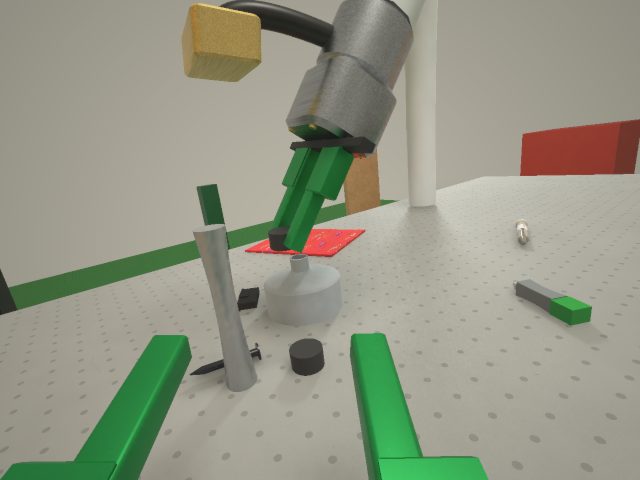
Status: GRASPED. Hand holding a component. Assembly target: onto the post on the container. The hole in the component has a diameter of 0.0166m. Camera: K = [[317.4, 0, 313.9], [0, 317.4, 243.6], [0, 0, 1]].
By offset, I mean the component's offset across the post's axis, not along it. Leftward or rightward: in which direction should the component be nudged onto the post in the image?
Rightward
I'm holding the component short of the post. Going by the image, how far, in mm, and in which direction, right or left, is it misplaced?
9.4 mm, left
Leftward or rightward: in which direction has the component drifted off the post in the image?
Leftward
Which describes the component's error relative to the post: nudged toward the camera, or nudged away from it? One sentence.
It's nudged toward the camera.
